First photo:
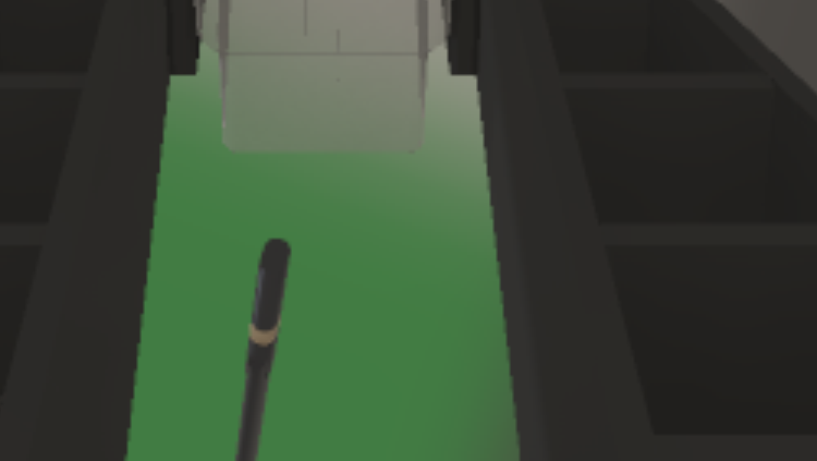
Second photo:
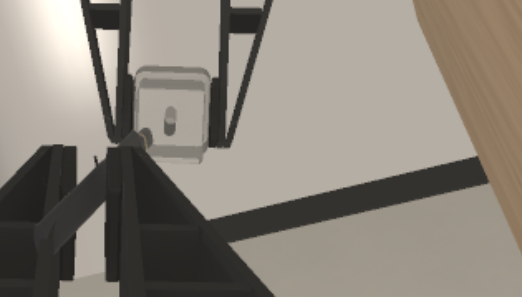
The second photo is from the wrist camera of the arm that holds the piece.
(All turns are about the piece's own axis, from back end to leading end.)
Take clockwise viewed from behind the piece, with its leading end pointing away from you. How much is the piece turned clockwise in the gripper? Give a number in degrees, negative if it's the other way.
-13
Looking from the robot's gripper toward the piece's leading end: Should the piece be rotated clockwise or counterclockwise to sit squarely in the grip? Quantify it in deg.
13° clockwise
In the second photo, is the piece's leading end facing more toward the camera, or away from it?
Away
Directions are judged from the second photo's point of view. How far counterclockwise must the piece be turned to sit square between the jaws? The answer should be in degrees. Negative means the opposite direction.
-13
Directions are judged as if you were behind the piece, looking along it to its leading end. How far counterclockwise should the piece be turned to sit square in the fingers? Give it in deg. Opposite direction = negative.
-13
